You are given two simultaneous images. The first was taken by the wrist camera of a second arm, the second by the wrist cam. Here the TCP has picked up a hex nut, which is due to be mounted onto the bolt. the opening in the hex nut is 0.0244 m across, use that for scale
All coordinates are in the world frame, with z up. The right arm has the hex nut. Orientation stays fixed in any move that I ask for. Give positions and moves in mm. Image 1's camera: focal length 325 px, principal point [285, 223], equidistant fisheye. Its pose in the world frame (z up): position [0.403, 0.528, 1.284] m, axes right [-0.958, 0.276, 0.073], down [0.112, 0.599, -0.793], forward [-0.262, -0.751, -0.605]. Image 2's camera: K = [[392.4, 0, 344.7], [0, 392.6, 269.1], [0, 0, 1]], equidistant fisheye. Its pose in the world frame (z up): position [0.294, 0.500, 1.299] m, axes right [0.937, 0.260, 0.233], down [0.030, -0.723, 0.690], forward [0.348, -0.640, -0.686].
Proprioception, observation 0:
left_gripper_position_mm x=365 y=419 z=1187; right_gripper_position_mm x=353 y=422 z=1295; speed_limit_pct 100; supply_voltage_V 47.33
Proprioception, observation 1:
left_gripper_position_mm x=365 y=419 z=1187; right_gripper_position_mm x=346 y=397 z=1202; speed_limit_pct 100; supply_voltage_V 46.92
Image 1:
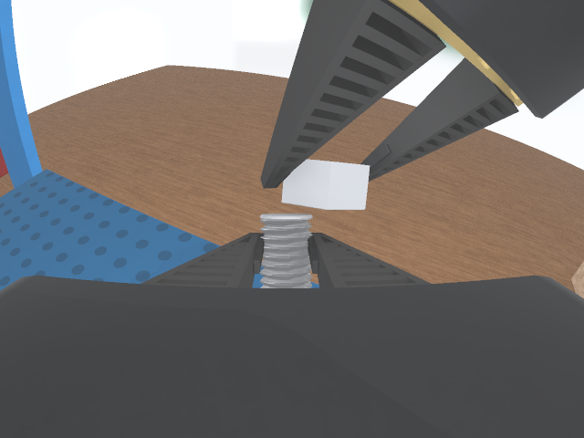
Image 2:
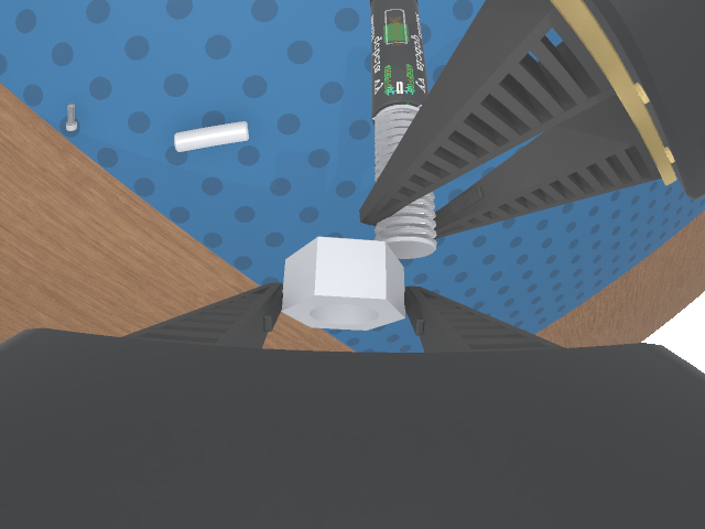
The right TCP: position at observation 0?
x=353 y=422 z=1295
